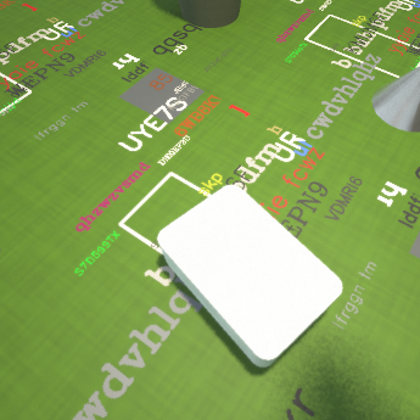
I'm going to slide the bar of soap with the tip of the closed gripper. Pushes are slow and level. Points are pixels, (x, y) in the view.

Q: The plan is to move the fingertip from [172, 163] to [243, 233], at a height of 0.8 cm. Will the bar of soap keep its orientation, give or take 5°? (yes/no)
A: no
